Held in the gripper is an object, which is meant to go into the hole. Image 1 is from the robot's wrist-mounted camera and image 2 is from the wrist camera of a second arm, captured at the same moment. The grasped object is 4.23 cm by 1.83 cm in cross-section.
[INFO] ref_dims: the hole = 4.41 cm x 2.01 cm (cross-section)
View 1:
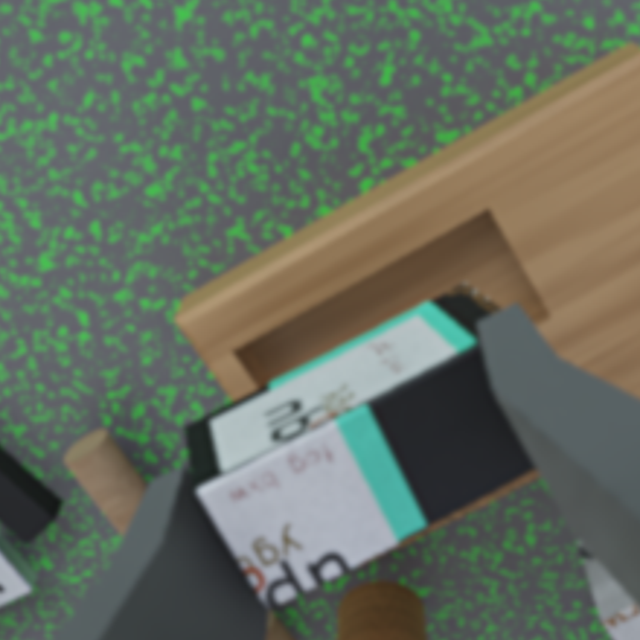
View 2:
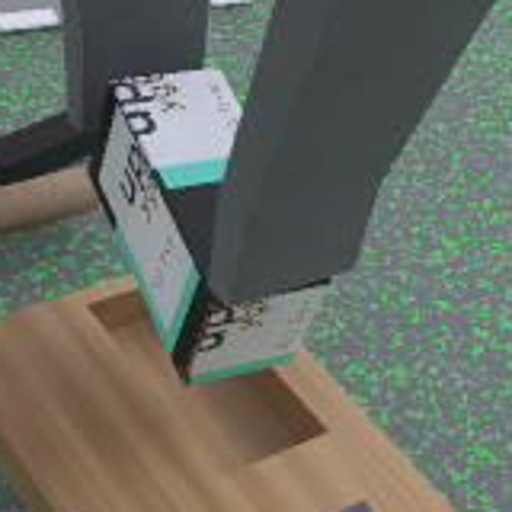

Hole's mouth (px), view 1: (391, 335)
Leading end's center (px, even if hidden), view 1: (353, 410)
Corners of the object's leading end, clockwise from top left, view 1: (187, 426), (462, 285), (509, 392), (247, 529)
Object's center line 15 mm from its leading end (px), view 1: (378, 451)
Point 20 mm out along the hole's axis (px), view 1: (395, 398)
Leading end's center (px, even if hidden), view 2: (186, 266)
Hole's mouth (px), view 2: (203, 366)
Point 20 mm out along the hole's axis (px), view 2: (213, 272)
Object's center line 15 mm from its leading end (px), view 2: (207, 206)
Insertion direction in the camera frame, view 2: [-0.12, 0.73, 0.67]
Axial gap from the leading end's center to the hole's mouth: 16.3 mm
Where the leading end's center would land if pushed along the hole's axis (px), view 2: (179, 342)
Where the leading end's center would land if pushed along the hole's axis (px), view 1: (354, 359)
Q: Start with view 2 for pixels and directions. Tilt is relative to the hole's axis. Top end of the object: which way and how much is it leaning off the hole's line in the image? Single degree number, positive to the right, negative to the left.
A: 9.3°
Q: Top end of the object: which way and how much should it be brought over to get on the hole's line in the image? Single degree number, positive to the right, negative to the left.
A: -9.3°
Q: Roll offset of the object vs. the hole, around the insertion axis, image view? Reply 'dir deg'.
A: cw 6.9
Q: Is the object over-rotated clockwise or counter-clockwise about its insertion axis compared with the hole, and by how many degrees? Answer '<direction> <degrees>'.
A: clockwise 6.9
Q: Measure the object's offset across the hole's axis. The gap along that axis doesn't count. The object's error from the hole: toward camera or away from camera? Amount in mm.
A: Away from camera, 5.3 mm.
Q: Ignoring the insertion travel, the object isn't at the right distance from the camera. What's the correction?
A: Bring it closer to the camera.
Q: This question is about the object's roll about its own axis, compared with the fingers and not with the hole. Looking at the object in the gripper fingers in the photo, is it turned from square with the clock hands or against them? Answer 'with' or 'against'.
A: with
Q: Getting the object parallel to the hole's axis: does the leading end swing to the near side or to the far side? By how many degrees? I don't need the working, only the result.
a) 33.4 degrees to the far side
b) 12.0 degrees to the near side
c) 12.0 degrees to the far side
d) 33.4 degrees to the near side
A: b
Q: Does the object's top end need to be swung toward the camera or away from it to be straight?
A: The top end needs to be swung away from the camera.
